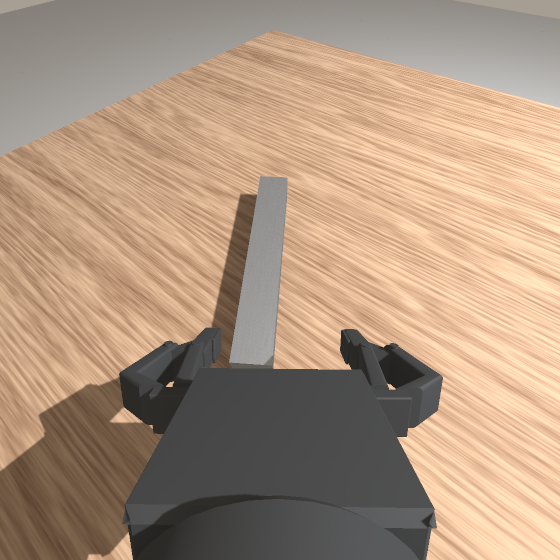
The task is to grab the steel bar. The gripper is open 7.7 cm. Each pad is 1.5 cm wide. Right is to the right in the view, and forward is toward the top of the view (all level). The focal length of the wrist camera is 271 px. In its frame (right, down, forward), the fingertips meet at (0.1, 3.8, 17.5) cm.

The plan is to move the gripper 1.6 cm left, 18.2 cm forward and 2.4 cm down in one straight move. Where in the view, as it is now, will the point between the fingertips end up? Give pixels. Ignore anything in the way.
(265, 184)

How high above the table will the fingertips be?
4.8 cm

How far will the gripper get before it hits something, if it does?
All the way

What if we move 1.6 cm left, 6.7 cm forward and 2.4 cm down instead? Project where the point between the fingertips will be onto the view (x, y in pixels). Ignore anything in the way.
(261, 274)

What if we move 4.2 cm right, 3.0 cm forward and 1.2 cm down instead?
(337, 306)
